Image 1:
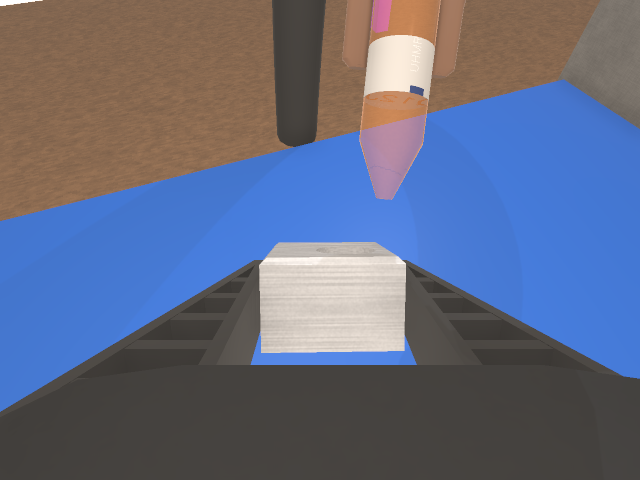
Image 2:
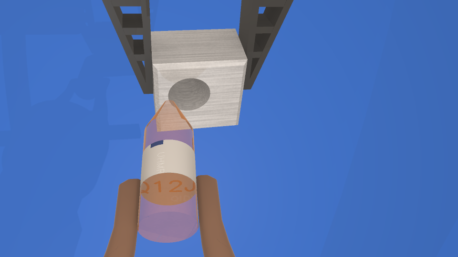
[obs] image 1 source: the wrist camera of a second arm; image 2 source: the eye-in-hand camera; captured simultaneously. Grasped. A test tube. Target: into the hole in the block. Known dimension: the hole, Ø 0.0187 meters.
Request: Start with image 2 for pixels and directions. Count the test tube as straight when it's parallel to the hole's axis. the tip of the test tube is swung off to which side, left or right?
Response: right
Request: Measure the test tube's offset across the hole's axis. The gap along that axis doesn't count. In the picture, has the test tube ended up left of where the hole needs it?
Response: Yes
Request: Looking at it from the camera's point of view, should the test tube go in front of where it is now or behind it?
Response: behind
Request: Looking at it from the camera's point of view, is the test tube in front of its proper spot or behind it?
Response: front
